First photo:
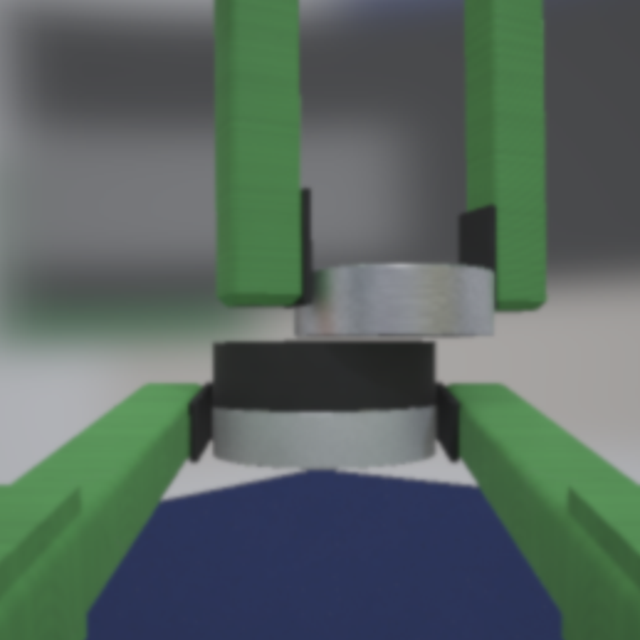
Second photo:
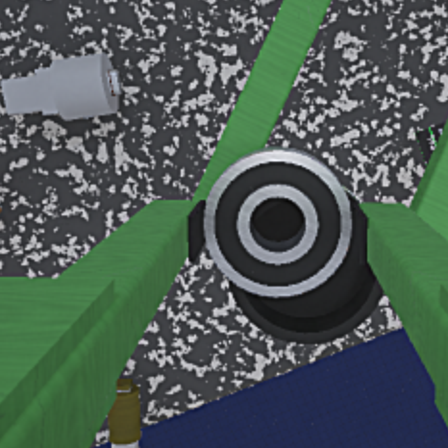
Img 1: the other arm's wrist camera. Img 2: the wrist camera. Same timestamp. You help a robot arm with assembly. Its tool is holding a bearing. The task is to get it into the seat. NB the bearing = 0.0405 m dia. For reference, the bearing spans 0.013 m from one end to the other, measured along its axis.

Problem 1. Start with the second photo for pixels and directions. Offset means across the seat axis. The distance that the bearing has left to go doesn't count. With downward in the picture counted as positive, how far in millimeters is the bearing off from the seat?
-15.2 mm

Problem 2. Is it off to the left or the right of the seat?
left

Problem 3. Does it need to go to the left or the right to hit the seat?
right

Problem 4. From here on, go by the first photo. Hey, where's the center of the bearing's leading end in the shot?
(393, 336)

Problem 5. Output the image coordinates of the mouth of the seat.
(323, 342)

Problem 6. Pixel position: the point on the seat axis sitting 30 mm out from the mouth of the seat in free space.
(322, 205)

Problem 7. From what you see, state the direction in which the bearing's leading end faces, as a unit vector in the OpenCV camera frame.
[0.00, 1.00, 0.00]

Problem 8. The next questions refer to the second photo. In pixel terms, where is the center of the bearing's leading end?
(277, 216)

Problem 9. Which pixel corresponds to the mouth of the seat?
(307, 266)

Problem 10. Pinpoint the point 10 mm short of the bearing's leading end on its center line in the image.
(277, 222)

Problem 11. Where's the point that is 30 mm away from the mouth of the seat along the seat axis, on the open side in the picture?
(313, 300)

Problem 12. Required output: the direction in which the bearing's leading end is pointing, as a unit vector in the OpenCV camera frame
[0.01, -0.10, 1.00]

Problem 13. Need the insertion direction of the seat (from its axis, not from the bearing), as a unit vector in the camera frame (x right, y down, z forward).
[0.01, -0.10, 0.99]

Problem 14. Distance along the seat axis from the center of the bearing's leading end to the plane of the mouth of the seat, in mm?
1.0 mm

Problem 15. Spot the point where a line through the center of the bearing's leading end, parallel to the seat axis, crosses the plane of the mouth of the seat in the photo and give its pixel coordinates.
(277, 215)

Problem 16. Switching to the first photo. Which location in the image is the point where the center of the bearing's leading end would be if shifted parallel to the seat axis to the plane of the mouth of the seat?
(393, 340)
